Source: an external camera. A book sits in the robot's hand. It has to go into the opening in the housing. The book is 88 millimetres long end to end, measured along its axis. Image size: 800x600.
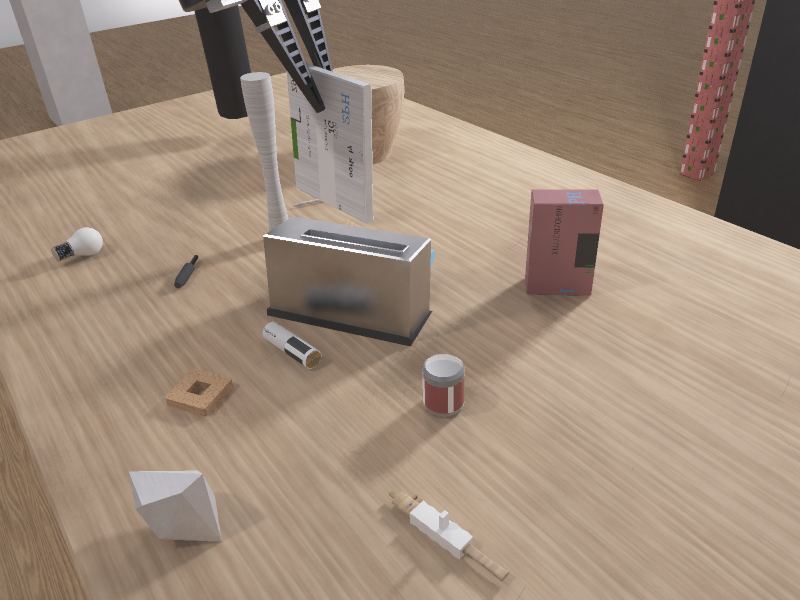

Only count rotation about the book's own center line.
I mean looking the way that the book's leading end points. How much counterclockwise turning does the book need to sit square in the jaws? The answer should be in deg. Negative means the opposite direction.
24.0

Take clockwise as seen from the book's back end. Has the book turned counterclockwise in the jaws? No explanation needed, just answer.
No

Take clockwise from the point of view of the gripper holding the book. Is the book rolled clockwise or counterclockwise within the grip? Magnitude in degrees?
24.0° clockwise

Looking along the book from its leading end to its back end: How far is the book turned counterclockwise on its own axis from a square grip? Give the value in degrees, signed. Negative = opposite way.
24.0
